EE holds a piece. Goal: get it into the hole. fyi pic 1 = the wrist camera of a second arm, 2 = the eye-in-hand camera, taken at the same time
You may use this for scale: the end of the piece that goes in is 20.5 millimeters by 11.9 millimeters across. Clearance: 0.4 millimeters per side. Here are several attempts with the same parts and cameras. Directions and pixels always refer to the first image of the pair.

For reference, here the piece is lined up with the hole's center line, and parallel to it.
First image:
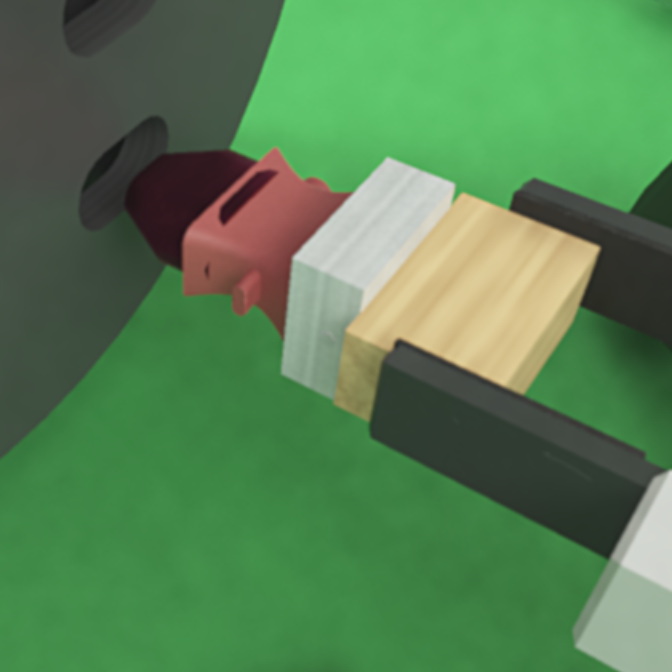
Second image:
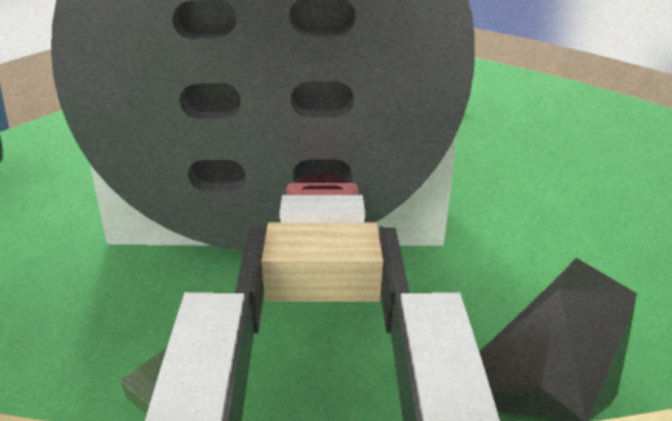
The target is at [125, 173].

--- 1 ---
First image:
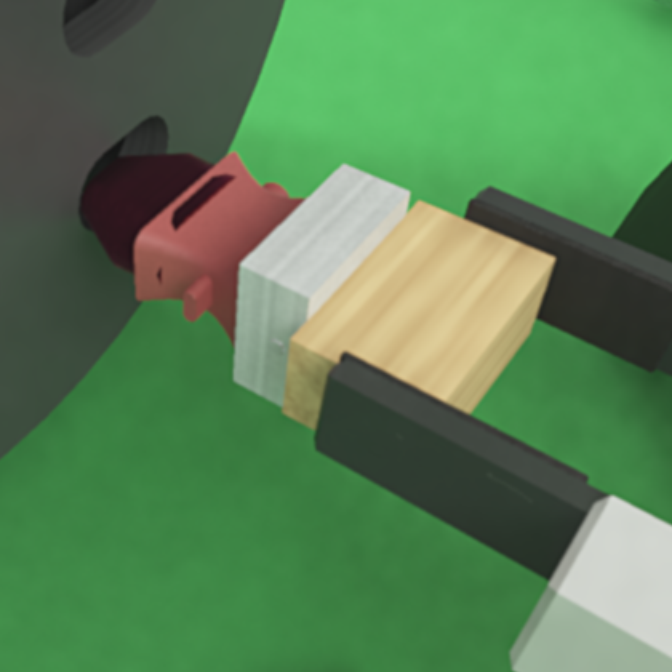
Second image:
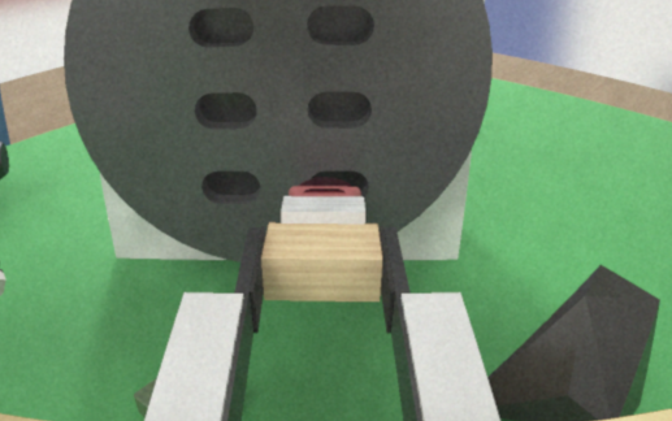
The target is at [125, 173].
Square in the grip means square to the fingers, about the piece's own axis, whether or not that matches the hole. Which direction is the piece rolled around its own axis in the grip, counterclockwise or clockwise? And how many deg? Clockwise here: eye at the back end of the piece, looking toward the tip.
0°
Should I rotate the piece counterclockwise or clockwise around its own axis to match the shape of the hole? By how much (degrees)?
0°
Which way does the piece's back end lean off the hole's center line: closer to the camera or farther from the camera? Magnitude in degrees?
1° closer
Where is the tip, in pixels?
[106, 186]
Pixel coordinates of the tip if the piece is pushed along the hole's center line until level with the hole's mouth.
[104, 185]

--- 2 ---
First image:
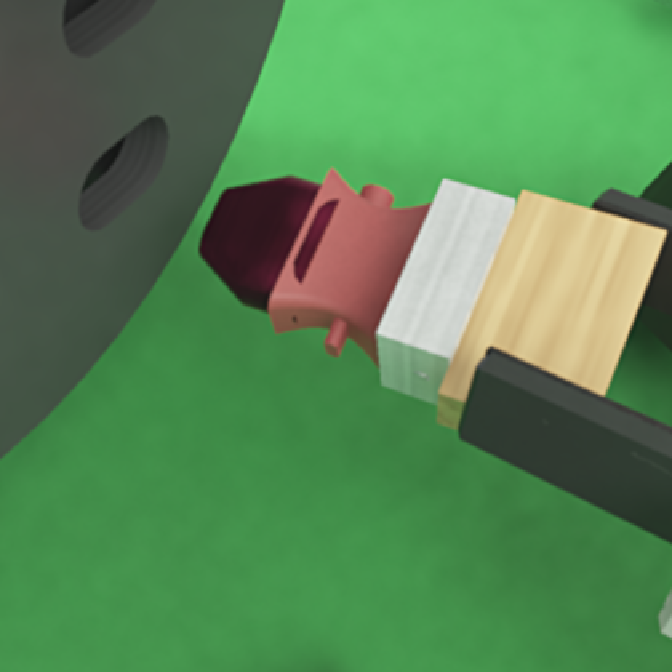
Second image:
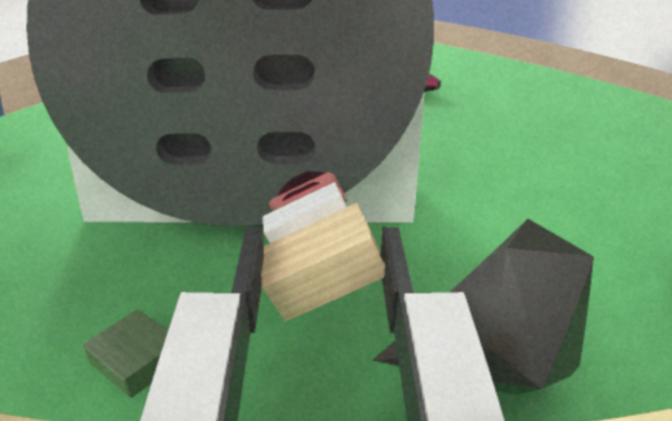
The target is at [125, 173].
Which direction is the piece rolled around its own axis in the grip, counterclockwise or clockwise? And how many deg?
25° counterclockwise
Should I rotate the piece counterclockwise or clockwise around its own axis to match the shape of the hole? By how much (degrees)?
25° clockwise
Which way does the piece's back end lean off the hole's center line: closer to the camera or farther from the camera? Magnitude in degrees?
5° farther
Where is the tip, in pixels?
[215, 222]
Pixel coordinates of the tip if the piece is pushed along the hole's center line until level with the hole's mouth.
[151, 194]

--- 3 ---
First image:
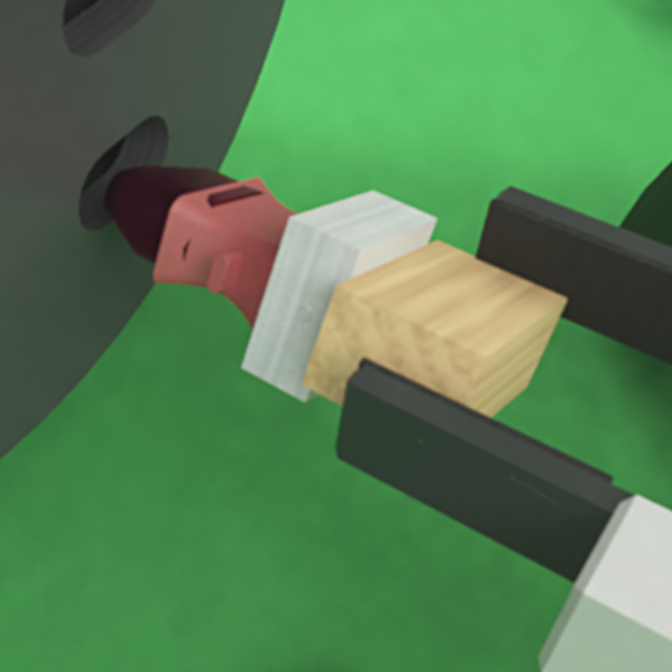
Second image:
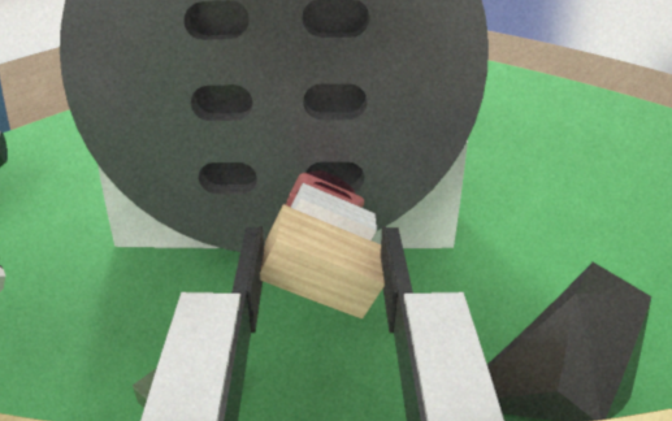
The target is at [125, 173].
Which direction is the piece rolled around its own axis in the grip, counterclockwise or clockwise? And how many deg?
25° clockwise
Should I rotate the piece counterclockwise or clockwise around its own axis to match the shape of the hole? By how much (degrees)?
25° counterclockwise
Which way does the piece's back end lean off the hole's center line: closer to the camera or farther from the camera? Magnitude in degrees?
2° closer
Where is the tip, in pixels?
[128, 189]
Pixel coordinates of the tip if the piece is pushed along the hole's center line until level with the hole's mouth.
[114, 182]

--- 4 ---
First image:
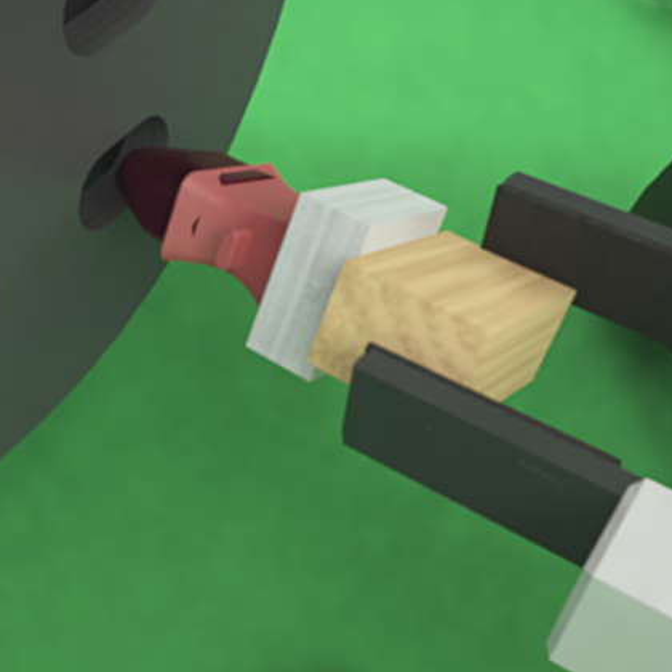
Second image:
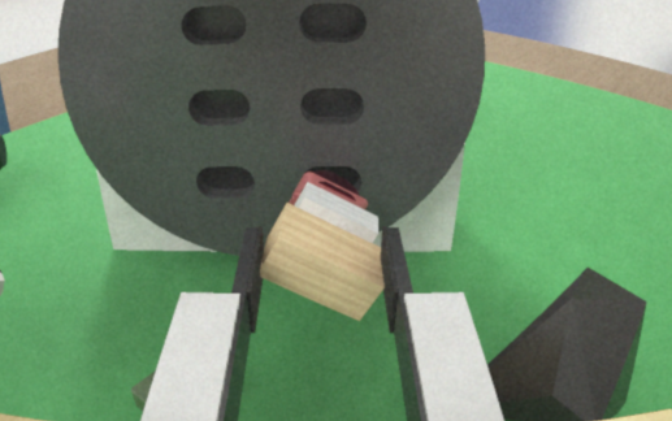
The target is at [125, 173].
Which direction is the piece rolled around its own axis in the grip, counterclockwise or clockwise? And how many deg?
27° clockwise
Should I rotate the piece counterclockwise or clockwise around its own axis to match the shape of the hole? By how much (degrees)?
27° counterclockwise
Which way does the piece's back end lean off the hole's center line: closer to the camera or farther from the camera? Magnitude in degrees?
3° closer
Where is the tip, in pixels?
[140, 169]
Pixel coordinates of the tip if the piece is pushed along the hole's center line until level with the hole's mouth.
[125, 163]
